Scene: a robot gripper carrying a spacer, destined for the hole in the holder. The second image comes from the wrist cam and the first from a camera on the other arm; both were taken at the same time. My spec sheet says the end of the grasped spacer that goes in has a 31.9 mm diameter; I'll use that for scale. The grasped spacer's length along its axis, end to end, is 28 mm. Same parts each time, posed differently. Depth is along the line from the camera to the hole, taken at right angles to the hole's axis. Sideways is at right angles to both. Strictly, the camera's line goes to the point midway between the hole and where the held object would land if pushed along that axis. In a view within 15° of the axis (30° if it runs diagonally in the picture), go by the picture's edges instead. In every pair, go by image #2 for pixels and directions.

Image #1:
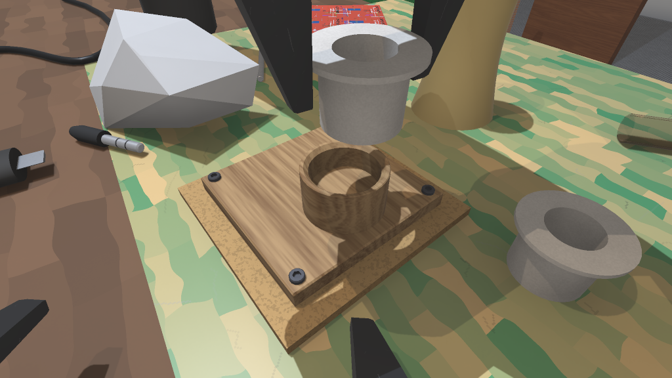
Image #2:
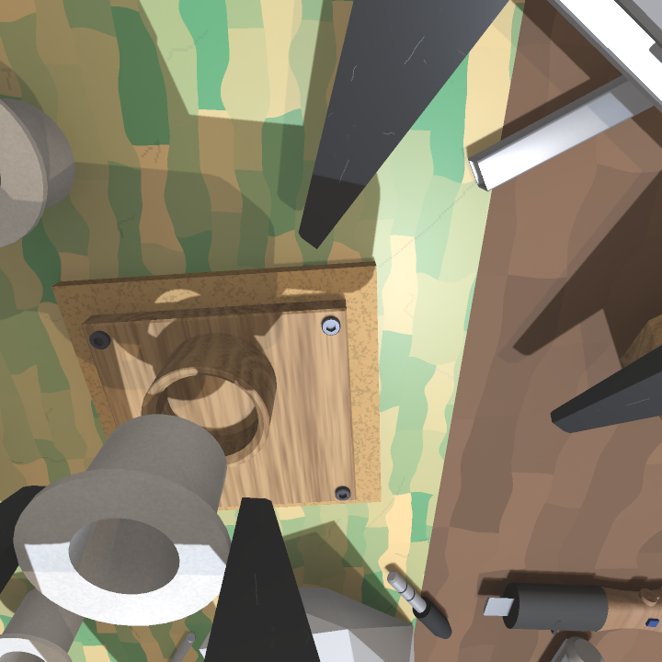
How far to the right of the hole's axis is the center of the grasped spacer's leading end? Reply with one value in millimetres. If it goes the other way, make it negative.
-6
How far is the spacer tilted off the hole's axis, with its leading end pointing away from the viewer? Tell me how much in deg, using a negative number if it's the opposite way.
3
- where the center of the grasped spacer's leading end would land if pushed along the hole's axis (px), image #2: (189, 412)

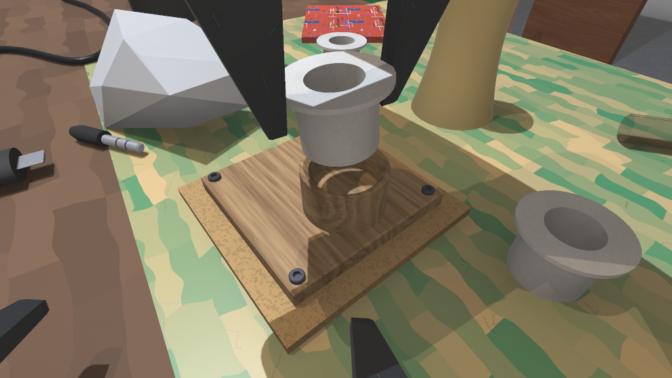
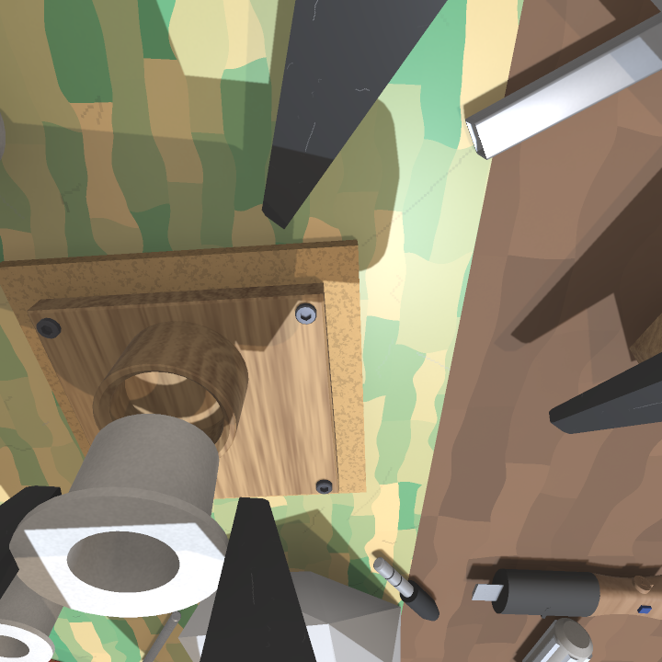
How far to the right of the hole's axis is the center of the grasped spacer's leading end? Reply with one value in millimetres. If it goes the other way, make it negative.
2
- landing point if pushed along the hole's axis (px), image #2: (170, 427)

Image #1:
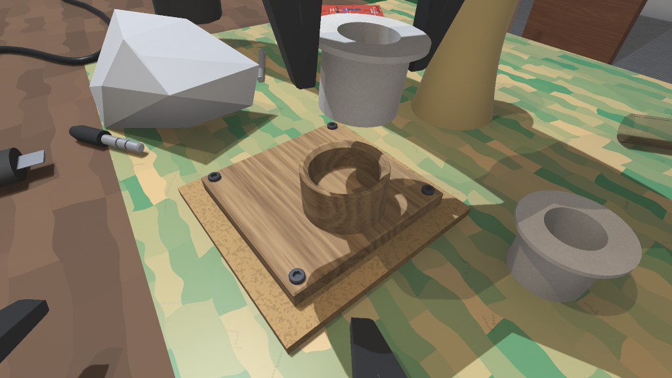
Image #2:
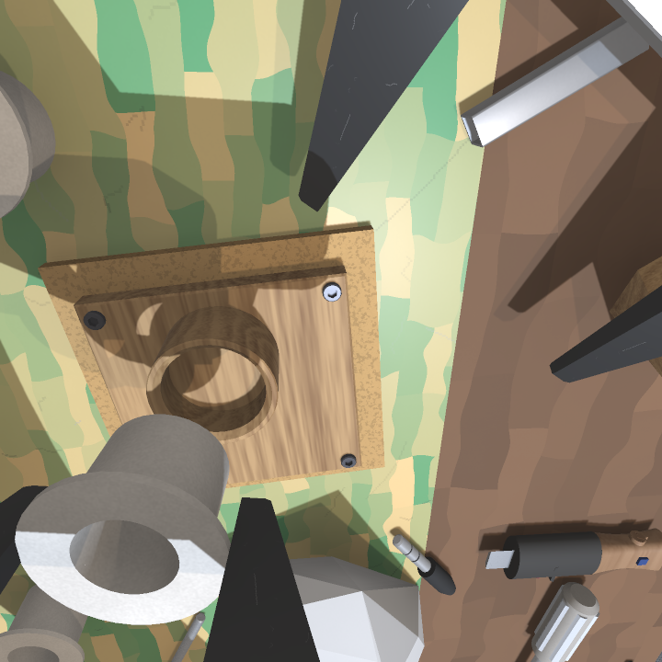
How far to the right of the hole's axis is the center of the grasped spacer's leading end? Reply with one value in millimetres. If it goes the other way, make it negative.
-7
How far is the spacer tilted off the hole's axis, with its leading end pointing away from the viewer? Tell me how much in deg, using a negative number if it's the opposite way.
2
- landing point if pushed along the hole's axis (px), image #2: (186, 407)

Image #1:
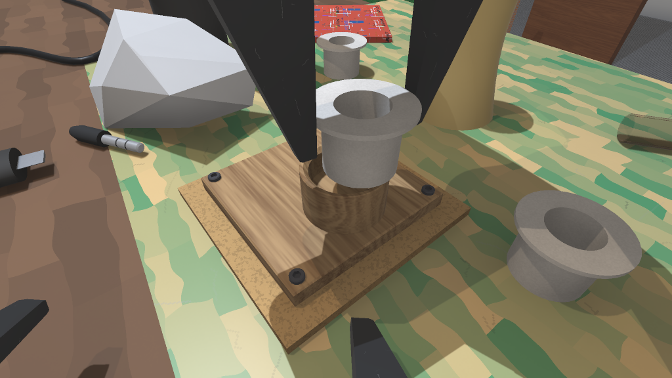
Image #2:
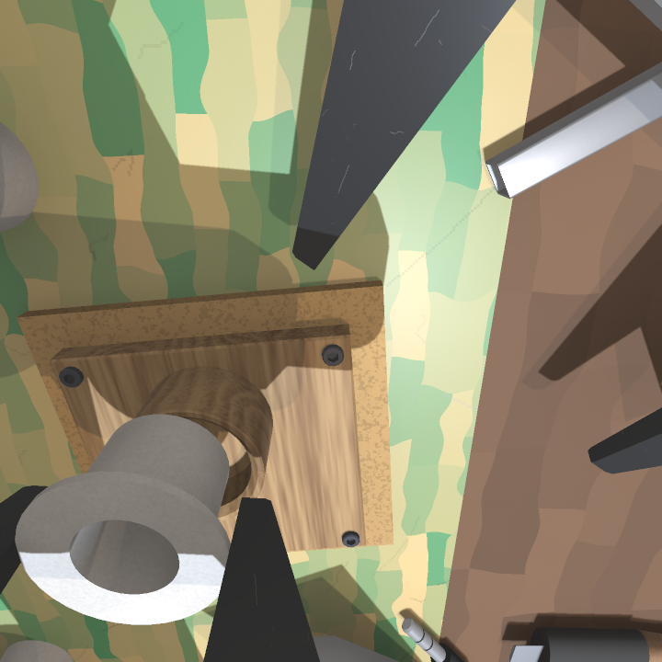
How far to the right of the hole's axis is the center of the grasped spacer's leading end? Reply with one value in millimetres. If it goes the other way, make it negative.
-6
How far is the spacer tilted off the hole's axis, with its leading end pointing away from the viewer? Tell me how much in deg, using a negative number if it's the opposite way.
0
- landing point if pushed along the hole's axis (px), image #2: (170, 460)
